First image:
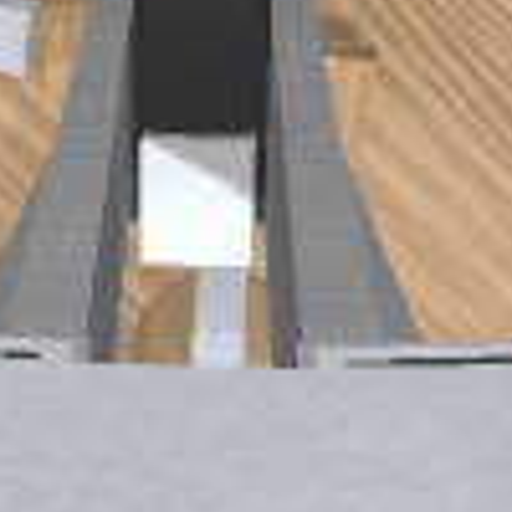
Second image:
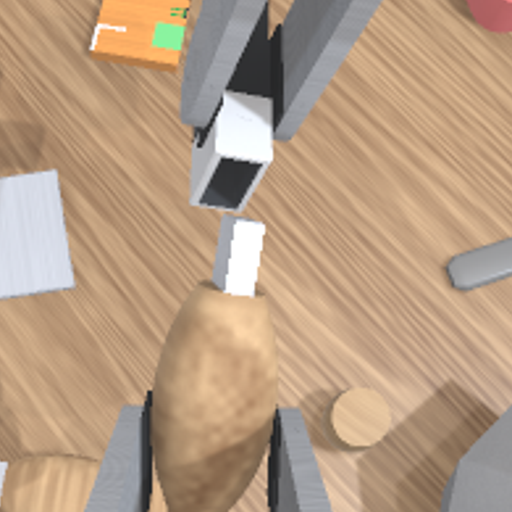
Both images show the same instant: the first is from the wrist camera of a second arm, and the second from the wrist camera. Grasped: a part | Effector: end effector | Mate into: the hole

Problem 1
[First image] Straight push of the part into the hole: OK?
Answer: Not yet. Swing the part's rear end 34° to the near side, pivoting on its tip. Roll it 2° clockwise, as seen from its rear end. Shift the part 3 mm left. Then slide it straight in.
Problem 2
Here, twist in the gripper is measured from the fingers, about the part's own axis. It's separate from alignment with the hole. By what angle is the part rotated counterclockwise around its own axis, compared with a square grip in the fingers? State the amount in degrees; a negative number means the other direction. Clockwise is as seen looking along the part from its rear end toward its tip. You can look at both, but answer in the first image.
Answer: -10
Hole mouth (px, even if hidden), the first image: (196, 222)
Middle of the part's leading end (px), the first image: (222, 276)
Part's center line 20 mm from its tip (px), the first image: (218, 355)
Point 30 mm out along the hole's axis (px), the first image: (190, 460)
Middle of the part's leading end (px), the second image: (242, 218)
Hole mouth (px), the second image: (229, 184)
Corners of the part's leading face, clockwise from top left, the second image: (223, 214), (247, 217), (263, 223), (236, 219)
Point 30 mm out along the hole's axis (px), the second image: (226, 338)
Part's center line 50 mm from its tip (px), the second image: (198, 480)
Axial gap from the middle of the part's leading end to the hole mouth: 6 mm
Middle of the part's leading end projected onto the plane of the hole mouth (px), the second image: (242, 188)
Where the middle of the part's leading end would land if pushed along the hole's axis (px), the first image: (223, 221)
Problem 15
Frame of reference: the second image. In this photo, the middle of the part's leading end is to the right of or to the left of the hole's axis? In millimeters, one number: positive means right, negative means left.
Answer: 2
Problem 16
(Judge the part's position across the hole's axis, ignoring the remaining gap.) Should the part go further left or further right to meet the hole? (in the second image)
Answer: left
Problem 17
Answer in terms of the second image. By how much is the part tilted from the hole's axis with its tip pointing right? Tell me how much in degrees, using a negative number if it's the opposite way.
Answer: 9
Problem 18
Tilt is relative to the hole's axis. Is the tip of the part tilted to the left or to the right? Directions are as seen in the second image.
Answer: The tip is tilted to the right.
